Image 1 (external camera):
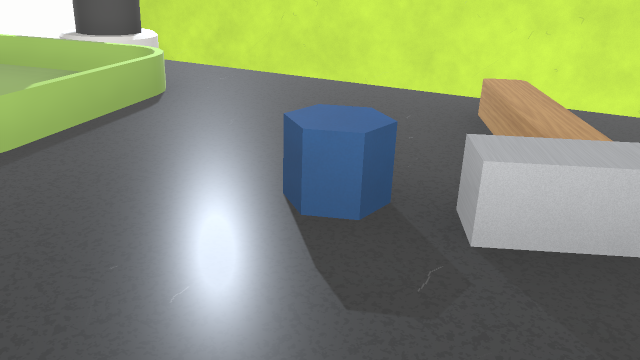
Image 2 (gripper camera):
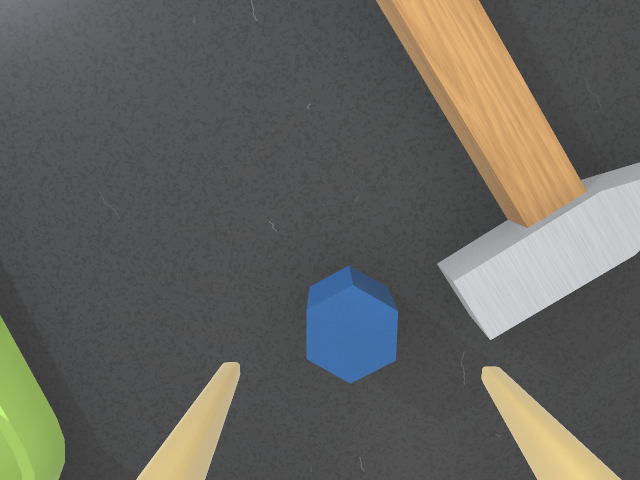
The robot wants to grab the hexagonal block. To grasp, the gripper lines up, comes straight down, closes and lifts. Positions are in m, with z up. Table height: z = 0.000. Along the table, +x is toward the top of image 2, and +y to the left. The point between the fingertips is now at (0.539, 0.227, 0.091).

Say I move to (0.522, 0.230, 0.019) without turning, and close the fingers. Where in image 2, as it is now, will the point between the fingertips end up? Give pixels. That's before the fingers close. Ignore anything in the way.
(344, 332)

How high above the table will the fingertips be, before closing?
0.019 m

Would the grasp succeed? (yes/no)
yes

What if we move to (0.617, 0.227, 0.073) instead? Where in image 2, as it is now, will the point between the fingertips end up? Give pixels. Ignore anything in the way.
(360, 101)
